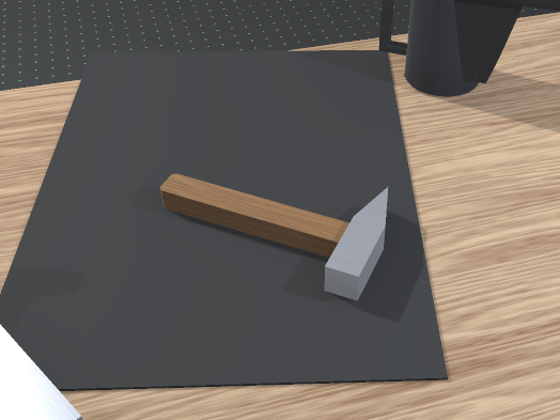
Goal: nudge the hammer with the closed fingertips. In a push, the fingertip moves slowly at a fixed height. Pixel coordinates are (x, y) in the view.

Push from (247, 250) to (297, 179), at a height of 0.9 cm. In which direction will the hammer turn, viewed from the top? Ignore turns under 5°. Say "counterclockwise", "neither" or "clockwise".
clockwise
